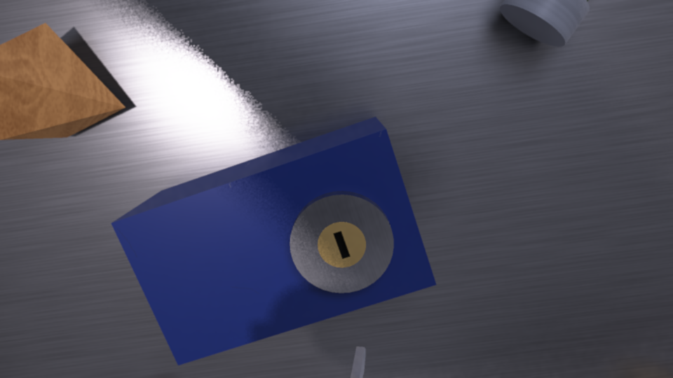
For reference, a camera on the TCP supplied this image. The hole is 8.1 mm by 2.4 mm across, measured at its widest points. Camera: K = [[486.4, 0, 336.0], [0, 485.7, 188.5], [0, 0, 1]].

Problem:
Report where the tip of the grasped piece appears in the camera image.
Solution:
(361, 352)
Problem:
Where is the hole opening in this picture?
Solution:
(341, 245)
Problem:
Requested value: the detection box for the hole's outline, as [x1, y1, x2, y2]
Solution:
[333, 230, 350, 259]
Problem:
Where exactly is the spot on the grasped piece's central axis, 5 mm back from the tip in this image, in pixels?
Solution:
(359, 365)
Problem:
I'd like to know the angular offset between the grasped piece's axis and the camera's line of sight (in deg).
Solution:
36°
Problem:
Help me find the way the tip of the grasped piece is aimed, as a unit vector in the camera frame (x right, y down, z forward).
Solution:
[0.15, -0.29, 0.94]
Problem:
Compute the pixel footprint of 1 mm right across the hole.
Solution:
3.6
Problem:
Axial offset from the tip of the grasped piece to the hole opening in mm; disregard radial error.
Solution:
21.1 mm
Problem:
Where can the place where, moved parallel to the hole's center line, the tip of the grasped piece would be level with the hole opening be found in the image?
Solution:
(358, 312)
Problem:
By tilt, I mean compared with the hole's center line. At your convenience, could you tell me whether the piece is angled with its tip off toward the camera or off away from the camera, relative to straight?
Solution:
Toward
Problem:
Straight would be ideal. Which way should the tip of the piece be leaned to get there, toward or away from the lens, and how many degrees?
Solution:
Away from the lens, 3°
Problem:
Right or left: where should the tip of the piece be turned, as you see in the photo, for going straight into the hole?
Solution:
left
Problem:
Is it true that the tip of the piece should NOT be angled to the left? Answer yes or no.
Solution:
no
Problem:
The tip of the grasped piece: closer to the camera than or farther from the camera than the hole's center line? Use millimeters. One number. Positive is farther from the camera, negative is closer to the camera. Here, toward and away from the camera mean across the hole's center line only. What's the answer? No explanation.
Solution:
20.9
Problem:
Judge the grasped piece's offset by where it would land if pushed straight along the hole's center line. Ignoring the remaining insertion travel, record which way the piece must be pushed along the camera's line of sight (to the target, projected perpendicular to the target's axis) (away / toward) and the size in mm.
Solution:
Toward, 20.9 mm
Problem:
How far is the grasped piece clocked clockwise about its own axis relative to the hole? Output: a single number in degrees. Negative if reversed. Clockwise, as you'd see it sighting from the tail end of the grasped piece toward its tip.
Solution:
19
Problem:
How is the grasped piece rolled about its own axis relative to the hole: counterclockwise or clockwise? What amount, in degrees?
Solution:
Clockwise, 19°
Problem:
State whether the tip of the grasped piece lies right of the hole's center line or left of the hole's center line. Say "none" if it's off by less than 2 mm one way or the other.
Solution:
Right
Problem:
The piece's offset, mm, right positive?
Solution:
3.7 mm
